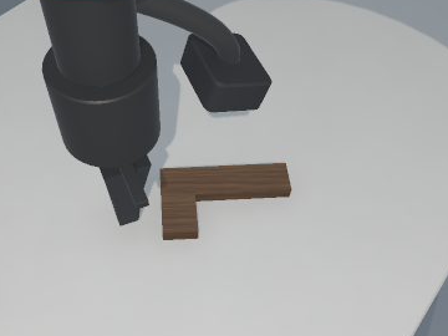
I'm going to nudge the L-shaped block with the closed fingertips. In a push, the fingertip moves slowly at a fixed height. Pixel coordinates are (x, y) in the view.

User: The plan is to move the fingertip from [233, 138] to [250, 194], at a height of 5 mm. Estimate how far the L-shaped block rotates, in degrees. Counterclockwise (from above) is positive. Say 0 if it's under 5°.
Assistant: -30
